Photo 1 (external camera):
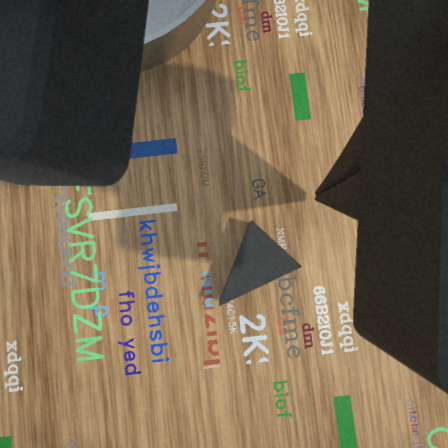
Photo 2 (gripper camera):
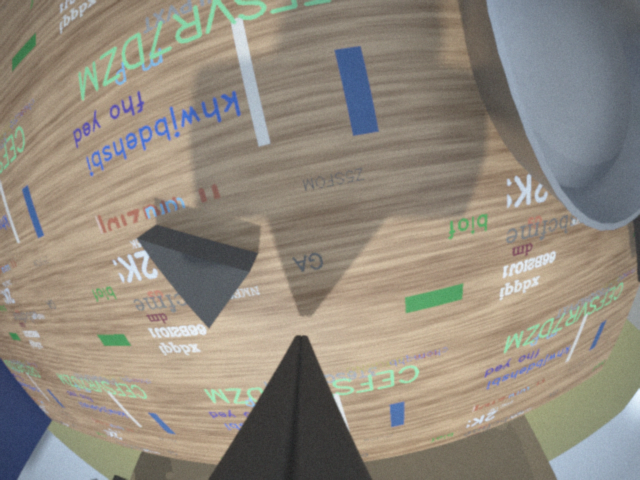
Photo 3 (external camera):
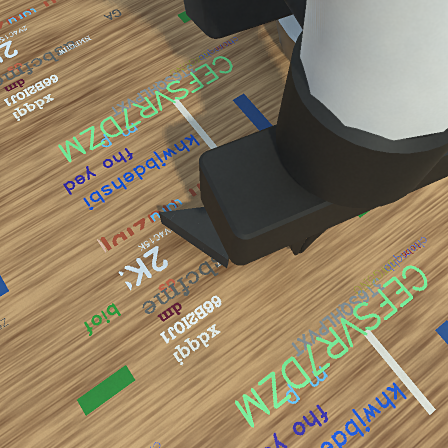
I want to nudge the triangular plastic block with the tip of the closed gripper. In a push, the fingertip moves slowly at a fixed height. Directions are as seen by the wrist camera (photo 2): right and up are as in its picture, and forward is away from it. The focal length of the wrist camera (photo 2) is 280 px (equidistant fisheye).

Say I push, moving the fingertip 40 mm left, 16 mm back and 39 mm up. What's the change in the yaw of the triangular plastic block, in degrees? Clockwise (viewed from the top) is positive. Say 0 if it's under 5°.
-28
